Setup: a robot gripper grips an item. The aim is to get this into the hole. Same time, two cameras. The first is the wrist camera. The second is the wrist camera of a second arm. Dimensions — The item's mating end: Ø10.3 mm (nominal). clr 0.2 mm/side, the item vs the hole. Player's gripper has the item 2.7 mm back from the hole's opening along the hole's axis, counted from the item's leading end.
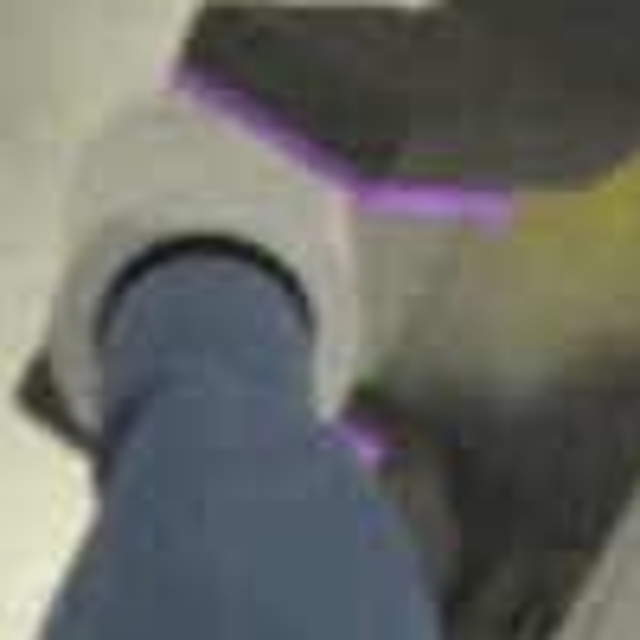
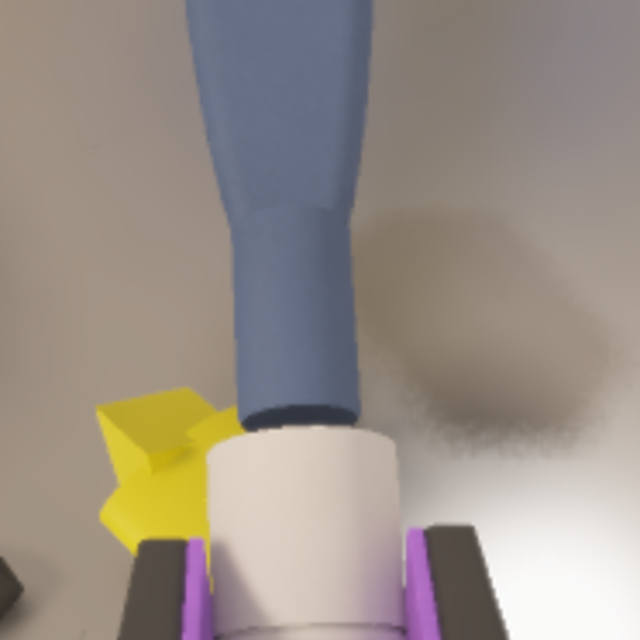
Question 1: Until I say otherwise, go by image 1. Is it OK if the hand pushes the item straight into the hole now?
Yes. It's lined up and straight, so slide it straight in.
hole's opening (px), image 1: x=205, y=336
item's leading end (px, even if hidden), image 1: x=205, y=353
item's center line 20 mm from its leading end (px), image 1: x=206, y=497
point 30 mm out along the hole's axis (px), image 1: x=207, y=561
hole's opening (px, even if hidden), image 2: x=301, y=453
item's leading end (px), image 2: x=299, y=422
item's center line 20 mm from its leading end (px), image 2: x=288, y=201
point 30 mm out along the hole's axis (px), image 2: x=285, y=125
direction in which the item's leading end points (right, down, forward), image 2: [0.03, 0.97, -0.22]
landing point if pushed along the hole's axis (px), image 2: x=301, y=453
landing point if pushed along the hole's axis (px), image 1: x=205, y=336
